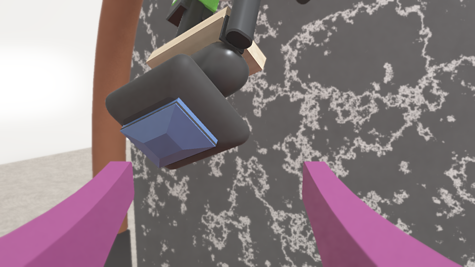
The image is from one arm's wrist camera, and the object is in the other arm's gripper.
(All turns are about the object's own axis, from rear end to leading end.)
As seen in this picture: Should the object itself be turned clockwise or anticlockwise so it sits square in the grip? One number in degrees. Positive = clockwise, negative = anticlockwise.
-14
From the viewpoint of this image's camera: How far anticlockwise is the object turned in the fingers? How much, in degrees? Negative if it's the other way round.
-14
